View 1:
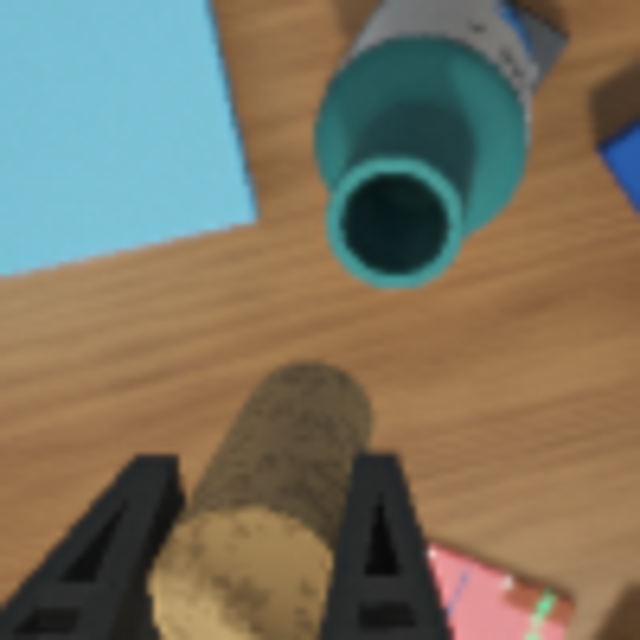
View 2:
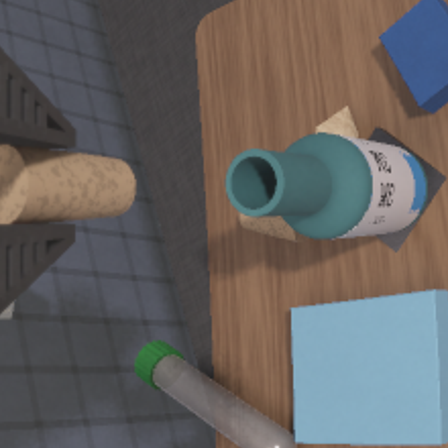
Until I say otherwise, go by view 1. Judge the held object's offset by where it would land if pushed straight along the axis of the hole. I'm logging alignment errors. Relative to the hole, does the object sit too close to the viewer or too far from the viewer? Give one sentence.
It sits too far from the viewer.
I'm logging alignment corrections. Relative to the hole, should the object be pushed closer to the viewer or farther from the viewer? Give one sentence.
It should be pushed closer to the viewer.
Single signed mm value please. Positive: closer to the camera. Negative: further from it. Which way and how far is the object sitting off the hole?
-1.7
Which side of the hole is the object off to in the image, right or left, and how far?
Left, 2.1 mm
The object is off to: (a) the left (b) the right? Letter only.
a
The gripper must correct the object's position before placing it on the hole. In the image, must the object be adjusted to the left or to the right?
To the right
